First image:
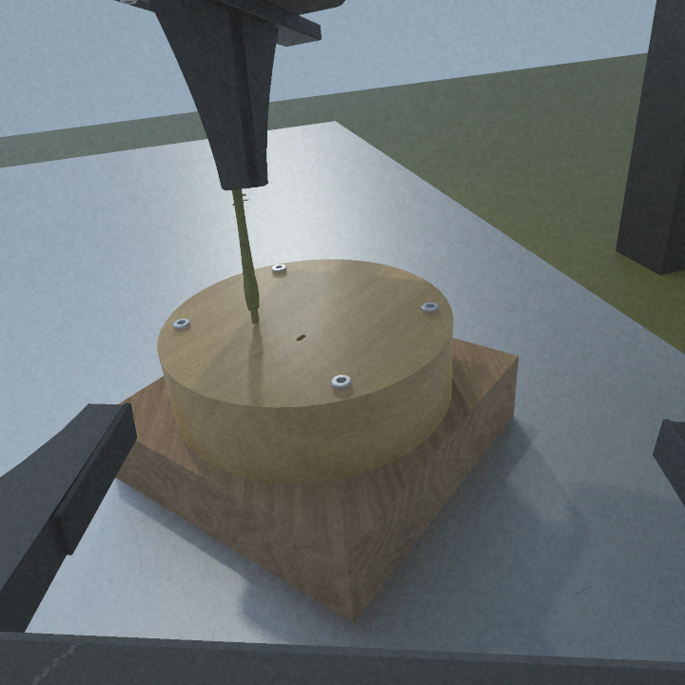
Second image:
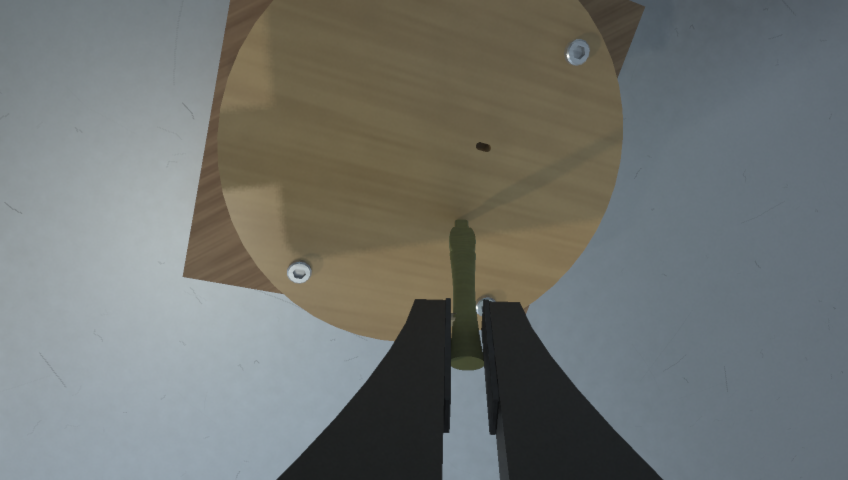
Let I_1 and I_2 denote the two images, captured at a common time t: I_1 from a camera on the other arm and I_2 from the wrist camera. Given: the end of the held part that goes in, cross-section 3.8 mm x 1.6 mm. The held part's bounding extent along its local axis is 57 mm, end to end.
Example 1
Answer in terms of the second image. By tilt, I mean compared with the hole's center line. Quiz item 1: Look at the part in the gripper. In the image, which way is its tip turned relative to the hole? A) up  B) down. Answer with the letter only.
A
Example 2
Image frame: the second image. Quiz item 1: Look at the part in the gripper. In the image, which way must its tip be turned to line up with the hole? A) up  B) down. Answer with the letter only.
B
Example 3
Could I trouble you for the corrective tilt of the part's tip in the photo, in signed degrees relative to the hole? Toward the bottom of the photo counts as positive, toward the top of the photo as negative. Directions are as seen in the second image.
+7°
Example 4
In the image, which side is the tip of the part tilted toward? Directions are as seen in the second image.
Right
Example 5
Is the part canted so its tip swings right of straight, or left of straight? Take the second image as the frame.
Right
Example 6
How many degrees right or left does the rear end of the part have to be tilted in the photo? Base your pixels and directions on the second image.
14° right.
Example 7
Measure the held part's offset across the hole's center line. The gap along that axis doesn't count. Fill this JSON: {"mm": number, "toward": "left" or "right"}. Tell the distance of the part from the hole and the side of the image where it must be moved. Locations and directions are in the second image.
{"mm": 6, "toward": "right"}
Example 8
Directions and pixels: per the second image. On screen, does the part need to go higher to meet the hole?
Yes
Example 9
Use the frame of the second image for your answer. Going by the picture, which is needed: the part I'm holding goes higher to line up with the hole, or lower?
higher
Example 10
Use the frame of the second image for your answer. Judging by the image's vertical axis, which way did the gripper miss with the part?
Down
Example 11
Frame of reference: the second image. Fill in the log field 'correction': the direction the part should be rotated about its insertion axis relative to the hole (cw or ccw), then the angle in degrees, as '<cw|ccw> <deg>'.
cw 17
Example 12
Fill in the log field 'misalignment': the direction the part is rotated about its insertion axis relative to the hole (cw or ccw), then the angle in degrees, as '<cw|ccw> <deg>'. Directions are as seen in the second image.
ccw 17
